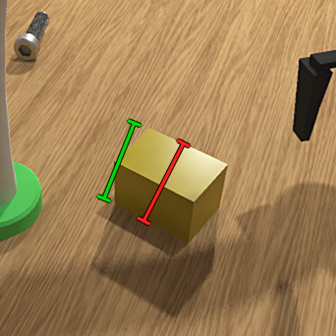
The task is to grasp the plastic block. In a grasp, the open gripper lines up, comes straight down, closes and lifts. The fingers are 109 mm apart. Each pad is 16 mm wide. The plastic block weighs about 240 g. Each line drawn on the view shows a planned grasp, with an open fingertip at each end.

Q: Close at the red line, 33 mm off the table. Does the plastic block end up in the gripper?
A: Yes.
